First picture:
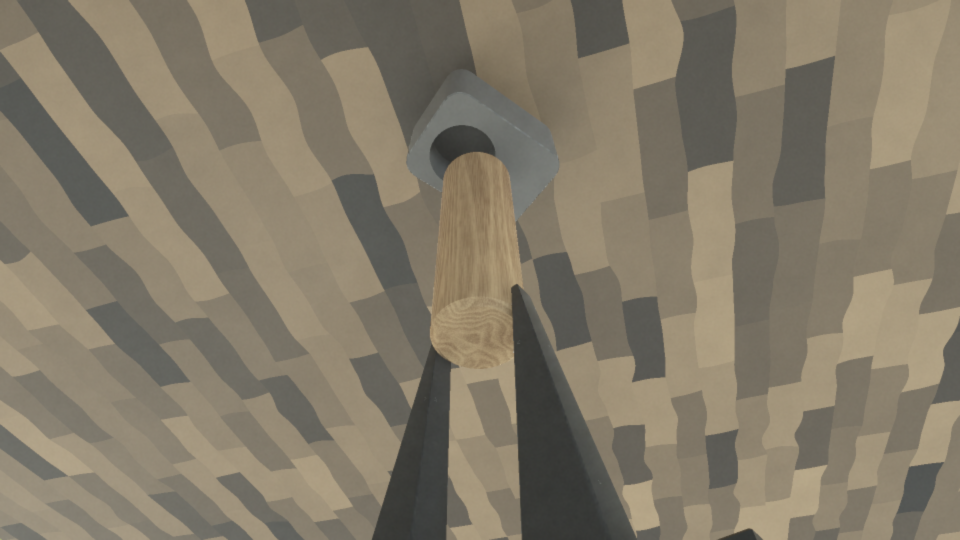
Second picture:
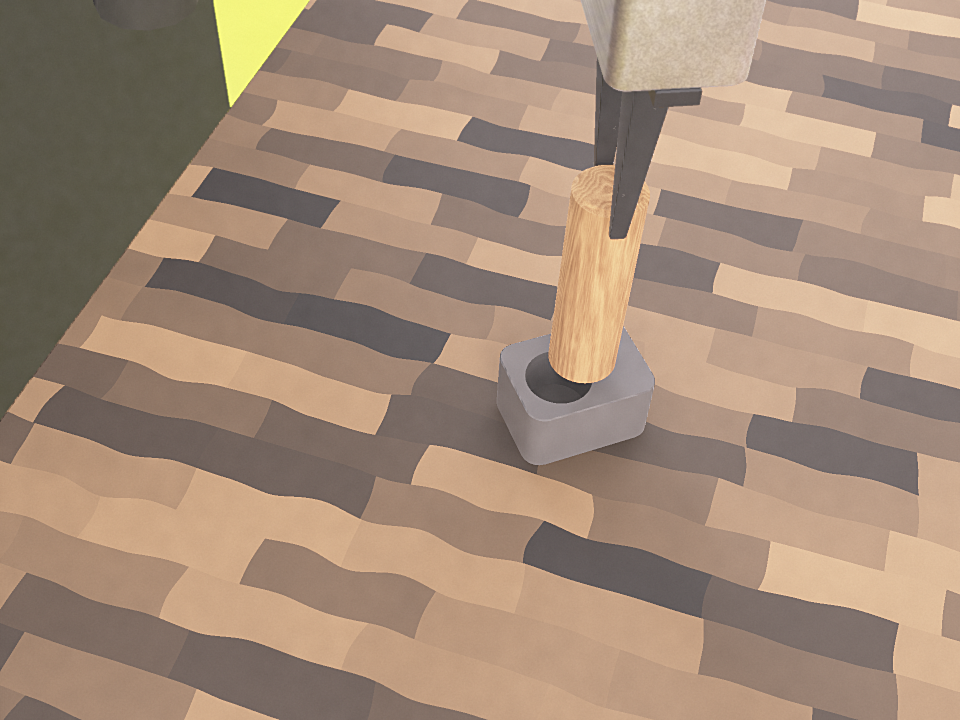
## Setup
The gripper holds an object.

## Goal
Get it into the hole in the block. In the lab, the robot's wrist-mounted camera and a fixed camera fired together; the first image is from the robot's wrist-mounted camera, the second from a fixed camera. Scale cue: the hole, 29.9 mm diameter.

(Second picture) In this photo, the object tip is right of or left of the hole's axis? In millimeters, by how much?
Right, 8.7 mm
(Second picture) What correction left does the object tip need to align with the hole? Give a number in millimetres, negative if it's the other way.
+8.7
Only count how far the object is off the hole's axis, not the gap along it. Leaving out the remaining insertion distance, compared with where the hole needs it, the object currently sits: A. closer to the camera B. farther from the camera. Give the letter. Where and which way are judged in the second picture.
B
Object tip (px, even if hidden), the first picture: [476, 181]
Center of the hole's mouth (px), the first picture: [462, 157]
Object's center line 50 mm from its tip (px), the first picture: [477, 244]
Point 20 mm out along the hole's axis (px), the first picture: [461, 177]
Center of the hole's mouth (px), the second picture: [558, 376]
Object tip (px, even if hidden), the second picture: [581, 359]
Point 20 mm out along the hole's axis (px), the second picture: [562, 347]
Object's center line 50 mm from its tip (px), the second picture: [595, 280]
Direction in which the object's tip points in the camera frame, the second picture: [-0.05, 0.65, 0.76]
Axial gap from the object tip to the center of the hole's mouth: 10.2 mm
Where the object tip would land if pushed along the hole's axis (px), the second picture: [579, 374]
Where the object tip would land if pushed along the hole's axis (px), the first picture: [476, 170]
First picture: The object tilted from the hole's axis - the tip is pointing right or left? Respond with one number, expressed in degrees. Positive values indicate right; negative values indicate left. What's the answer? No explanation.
0
